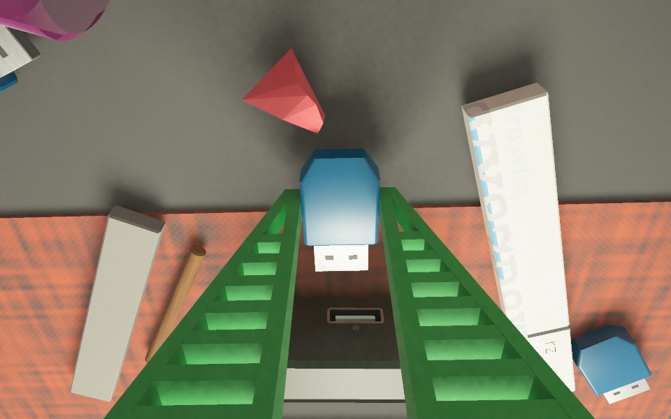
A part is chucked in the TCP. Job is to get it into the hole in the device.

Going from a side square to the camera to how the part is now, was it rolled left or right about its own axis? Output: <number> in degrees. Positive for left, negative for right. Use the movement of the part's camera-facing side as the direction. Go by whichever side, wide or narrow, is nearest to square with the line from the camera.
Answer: 0
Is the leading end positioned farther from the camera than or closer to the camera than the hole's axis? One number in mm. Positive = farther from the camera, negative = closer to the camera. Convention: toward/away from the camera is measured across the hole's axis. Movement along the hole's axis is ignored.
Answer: 1.8
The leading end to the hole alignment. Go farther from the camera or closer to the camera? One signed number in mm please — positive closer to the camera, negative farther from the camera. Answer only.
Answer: 1.8
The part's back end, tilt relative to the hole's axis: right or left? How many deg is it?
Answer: Left, 2°
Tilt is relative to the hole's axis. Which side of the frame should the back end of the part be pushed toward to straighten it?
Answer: Right
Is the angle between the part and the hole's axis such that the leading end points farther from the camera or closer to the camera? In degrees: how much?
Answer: 0°
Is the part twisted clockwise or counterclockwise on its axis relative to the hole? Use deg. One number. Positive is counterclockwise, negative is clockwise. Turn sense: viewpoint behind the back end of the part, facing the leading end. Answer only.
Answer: 0
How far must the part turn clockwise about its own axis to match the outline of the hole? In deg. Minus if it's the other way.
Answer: 0
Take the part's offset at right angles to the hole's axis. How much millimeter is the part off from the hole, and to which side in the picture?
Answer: 4.8 mm to the left
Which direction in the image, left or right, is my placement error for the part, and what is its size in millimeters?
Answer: Left, 4.8 mm
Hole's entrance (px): (355, 315)
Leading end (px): (341, 266)
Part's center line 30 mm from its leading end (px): (339, 179)
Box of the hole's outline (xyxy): [329, 309, 381, 321]
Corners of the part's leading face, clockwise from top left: (315, 262), (367, 261), (368, 270), (315, 271)
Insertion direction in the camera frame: [-0.01, 0.84, 0.53]
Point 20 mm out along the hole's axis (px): (357, 266)
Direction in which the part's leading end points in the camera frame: [0.02, 0.84, 0.54]
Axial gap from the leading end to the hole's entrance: 18.5 mm
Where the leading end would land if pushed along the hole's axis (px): (340, 310)
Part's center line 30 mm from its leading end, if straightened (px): (343, 179)
